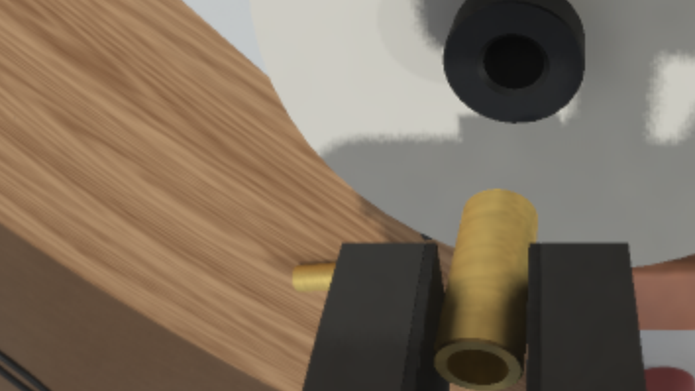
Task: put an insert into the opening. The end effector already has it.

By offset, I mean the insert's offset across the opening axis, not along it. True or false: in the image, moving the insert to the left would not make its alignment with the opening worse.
True
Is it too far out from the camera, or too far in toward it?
Too far in toward the camera, 1.1 mm.
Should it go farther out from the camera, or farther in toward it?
Farther out from the camera, 1.1 mm.
